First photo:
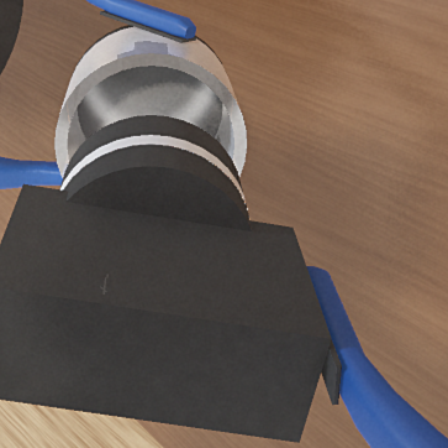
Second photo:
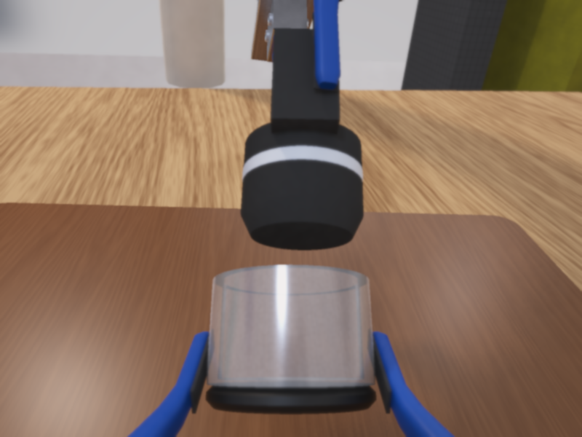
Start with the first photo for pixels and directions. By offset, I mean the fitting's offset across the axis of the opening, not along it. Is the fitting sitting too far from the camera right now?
Yes

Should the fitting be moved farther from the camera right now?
No

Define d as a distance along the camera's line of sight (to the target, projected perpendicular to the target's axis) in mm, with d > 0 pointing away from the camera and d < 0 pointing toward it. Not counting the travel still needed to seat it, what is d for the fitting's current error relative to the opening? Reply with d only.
2.5
